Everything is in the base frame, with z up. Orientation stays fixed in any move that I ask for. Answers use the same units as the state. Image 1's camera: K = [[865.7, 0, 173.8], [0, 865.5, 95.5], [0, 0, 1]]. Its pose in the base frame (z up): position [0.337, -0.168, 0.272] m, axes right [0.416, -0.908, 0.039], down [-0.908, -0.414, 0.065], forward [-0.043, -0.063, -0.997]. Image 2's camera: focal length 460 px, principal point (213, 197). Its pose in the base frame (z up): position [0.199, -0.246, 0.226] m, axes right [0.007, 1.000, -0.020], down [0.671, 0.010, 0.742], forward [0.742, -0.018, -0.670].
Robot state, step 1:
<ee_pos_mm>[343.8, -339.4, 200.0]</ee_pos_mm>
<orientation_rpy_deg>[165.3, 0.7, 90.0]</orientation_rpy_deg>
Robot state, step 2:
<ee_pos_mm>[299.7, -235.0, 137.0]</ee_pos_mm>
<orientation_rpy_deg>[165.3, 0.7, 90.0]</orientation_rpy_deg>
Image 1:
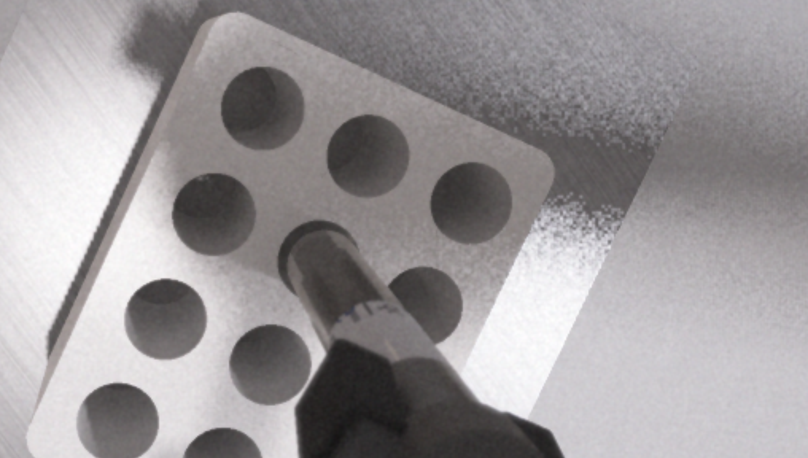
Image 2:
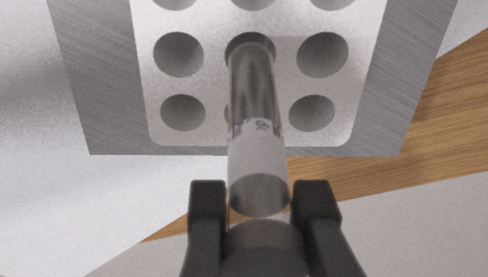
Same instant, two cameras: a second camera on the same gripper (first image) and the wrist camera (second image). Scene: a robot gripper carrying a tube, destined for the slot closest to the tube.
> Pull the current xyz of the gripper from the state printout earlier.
[299.7, -235.0, 137.0]
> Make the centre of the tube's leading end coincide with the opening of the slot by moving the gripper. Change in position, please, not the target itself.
[-0.3, 0.0, -4.0]
